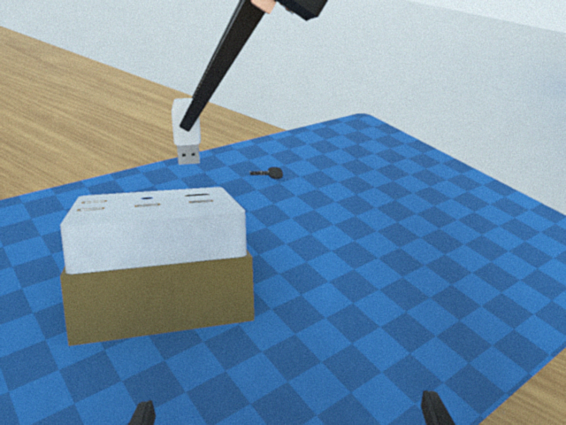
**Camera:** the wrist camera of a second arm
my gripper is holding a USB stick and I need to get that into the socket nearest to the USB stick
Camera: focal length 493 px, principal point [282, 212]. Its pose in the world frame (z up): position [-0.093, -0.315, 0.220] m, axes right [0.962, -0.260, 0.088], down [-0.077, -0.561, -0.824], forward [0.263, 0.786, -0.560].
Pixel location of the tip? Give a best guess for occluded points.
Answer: [189, 162]

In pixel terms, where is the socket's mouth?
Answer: [201, 201]

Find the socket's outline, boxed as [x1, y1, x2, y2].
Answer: [190, 200, 211, 202]

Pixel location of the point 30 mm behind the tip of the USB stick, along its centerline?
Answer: [185, 111]

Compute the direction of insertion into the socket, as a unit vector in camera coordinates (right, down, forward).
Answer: [0.02, 0.98, 0.22]

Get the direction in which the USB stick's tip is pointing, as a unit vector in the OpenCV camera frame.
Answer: [-0.02, 0.89, 0.45]

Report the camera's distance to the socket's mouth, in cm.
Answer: 30.0 cm

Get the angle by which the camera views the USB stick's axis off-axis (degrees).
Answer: 69 degrees

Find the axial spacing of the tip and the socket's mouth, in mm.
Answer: 24 mm

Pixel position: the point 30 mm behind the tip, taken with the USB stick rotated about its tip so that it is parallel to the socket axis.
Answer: [185, 109]

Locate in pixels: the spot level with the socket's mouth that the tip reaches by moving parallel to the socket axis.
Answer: [191, 203]

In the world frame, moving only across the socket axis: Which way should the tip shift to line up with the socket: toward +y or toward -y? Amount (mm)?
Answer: Hard to tell from this view: probably between 5 mm -y and 8 mm +y. I'd look again from closer, or from another side.

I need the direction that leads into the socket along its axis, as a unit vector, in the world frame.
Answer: [0.00, -0.38, -0.92]

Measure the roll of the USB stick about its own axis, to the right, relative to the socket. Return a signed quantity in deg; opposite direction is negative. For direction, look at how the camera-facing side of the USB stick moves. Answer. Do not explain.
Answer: -3

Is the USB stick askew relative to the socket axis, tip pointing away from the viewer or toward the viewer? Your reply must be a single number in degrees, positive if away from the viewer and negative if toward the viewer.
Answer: +14

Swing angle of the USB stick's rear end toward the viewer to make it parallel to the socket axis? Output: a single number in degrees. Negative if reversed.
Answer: -14

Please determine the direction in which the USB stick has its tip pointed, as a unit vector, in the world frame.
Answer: [0.03, -0.14, -0.99]

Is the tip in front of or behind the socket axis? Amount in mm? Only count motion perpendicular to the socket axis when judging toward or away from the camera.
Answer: Can't tell exactly from this view: probably between 11 mm in front and 3 mm behind. I'd look again from closer, or from another side.

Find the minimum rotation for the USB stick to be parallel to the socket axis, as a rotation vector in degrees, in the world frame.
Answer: [-14, 2, -1]

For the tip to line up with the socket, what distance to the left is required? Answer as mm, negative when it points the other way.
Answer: -6

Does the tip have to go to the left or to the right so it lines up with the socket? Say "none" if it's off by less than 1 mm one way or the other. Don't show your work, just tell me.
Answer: right

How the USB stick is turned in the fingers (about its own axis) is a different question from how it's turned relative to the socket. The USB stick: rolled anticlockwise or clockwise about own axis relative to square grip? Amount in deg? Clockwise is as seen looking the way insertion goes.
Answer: anticlockwise, 7 degrees
